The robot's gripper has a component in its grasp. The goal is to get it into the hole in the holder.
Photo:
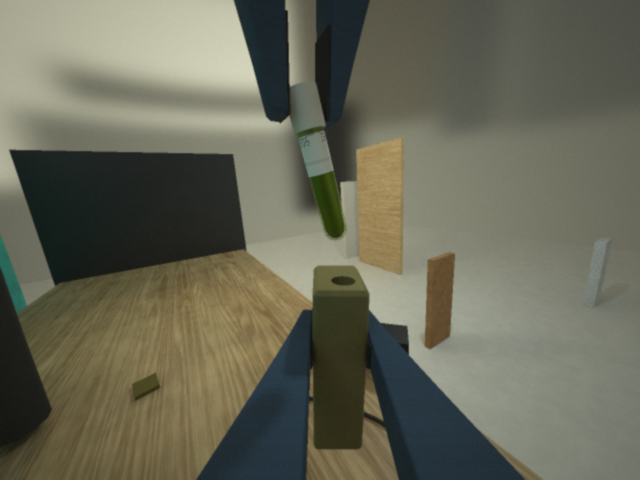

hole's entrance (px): [343, 280]
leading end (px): [337, 239]
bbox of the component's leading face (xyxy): [332, 237, 342, 241]
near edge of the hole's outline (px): [343, 285]
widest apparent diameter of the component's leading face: 10 px
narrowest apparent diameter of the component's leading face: 4 px
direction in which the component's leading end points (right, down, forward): [0.26, 0.91, 0.33]
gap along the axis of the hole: 16.6 mm
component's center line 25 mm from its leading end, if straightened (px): [339, 169]
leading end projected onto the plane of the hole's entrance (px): [337, 280]
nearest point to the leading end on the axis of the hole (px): [344, 239]
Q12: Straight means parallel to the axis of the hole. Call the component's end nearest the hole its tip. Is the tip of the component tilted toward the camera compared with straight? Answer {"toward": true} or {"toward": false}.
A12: {"toward": false}
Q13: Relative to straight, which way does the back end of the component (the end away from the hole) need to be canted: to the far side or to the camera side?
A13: Far side
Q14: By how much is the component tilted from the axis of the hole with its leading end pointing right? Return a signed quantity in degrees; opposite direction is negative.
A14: 14.1
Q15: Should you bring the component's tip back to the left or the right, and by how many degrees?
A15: The left, 14.1°
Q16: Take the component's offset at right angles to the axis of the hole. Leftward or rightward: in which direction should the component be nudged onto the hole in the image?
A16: Rightward
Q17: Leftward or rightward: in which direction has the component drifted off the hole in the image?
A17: Leftward
